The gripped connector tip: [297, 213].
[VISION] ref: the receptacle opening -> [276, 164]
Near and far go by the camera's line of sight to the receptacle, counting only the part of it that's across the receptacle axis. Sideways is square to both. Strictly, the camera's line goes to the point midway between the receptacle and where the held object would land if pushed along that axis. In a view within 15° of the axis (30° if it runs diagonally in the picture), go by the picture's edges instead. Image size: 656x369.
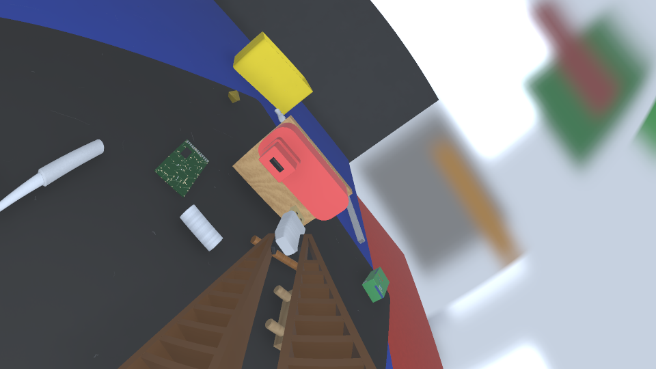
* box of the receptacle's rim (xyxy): [268, 156, 284, 172]
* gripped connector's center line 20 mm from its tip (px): [291, 229]
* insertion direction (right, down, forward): [0.00, -0.41, 0.91]
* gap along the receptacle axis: 29.7 mm
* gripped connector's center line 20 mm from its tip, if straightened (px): [294, 230]
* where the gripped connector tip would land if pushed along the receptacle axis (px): [301, 193]
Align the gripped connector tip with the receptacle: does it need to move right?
no
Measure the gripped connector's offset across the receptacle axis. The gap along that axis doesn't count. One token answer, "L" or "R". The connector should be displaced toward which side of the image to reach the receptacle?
L
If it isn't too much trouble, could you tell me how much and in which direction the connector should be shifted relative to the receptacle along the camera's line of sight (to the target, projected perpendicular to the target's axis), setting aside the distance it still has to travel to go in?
15.2 mm toward the camera
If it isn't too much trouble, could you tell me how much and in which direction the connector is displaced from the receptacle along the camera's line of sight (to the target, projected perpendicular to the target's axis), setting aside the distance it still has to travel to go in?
15.2 mm away from the camera
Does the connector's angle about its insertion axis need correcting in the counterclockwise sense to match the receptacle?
Yes.
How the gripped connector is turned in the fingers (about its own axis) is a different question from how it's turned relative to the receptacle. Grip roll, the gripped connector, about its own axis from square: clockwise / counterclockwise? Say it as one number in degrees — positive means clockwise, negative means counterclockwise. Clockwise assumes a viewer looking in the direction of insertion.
-27
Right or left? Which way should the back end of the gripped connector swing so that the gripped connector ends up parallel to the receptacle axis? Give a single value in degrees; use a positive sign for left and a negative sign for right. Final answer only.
-5
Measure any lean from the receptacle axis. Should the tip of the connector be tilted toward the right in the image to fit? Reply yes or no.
no
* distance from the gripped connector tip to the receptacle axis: 29.7 mm
